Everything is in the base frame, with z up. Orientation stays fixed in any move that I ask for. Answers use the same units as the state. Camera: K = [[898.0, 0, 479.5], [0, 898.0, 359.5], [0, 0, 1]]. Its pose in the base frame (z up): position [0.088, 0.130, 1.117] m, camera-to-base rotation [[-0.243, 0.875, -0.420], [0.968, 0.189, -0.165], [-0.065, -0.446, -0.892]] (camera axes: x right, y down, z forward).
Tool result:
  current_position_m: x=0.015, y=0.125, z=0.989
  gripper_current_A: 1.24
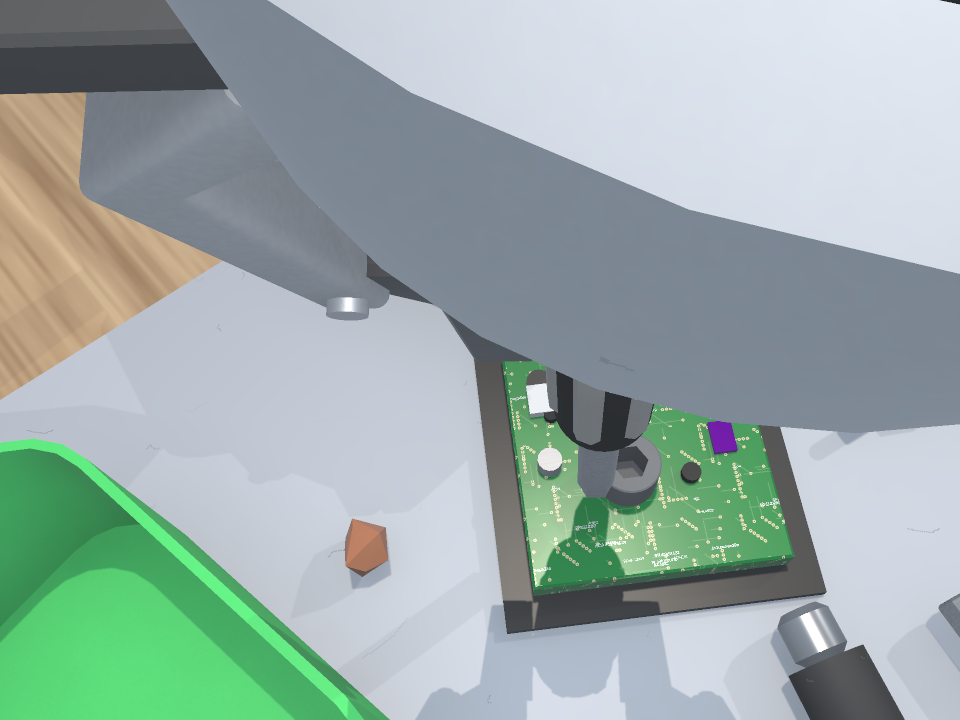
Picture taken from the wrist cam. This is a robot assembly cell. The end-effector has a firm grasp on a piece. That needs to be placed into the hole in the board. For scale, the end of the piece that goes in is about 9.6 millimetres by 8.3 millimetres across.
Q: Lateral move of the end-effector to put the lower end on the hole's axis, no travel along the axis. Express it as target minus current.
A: x=-0.009, y=0.008, z=0.000
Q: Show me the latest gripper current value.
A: 1.24 A
